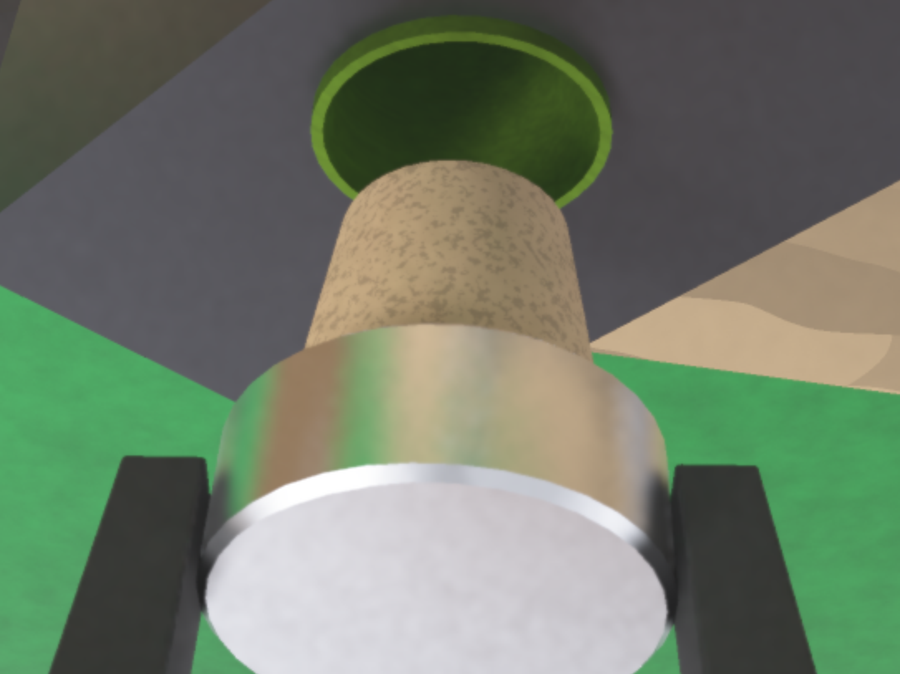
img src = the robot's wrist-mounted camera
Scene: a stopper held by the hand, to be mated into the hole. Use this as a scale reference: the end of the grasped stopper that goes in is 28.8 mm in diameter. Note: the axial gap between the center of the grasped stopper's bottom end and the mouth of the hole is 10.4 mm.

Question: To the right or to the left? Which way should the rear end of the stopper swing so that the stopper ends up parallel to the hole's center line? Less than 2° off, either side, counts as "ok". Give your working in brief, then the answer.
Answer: Leading end at (455, 241)
30 mm back along its center line: (442, 490)
If it were straight, that would be at (450, 506)
The difference has a component of 8.0 px to the left
At about 11.14 px/mm, that's 8.0 / 11.14 = 0.7 mm
Its rear end leans asin(0.7 / 30) = 1° that way, so its leading end points to the right
Answer: ok
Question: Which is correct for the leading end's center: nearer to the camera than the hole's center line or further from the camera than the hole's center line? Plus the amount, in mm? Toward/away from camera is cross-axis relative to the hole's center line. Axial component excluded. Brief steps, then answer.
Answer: Leading end at (455, 241), hole at (461, 138)
Gap along the axis ≈ 10.4 mm
Pushed straight in, it lands at (456, 165)
Its miss has a component of 26.7 px further from the camera
Scale that way ≈ 6.09 px/mm
Offset = 26.7 / 6.09 = 4.4 mm
Answer: further, 4.4 mm
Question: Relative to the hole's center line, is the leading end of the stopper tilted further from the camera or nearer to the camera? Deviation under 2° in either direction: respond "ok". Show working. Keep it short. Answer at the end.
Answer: If it were straight, the stopper would be seen about 52° from end-on
It's seen about 47° from end-on
Its rear end leans 52 - 47 = 5° nearer to the camera, so its leading end points further from the camera
Answer: further
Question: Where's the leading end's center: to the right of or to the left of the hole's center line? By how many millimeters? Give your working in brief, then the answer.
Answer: Leading end at (455, 241), hole at (461, 138)
Gap along the axis ≈ 10.4 mm
Pushed straight in, it lands at (456, 165)
Its miss has a component of 4.4 px to the left
Scale that way ≈ 9.31 px/mm
Offset = 4.4 / 9.31 = 0.5 mm
Answer: left, 0.5 mm
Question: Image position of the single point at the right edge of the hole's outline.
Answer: (599, 141)
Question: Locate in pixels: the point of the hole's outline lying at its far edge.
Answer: (459, 224)
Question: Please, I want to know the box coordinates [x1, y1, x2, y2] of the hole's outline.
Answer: [323, 41, 599, 224]
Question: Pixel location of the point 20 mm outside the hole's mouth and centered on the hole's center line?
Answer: (459, 293)
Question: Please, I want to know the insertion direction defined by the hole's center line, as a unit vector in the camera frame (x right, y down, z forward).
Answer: [0.00, -0.72, 0.69]
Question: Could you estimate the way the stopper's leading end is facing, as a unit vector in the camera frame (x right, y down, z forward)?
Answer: [0.03, -0.65, 0.76]
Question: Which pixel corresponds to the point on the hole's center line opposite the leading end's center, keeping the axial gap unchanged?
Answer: (460, 215)
